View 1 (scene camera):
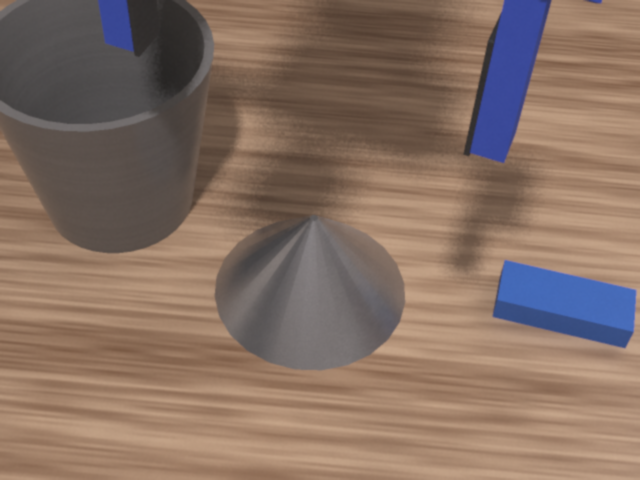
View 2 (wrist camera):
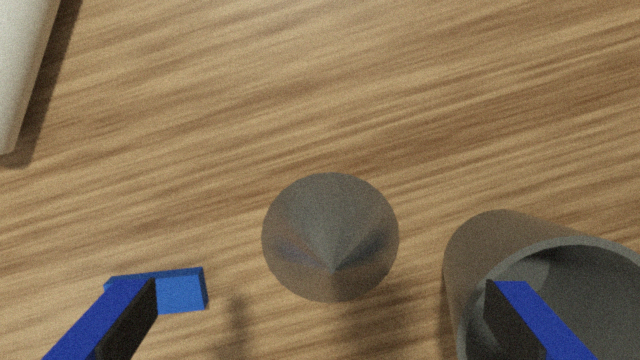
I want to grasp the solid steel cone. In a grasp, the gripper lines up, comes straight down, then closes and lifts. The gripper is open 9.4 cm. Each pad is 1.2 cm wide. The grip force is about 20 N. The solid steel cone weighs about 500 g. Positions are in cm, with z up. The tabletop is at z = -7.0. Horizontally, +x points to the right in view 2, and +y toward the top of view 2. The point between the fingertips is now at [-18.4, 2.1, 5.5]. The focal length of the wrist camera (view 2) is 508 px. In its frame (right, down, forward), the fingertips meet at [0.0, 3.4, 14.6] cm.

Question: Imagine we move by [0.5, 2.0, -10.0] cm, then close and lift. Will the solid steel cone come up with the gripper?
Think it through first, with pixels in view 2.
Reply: Open fingertips: [232, 162] and [432, 162]
Their height above the table: 2.5 cm
Way in: clear.
Between the pads: nothing. They close 2.6 cm to the side of it.
Answer: No
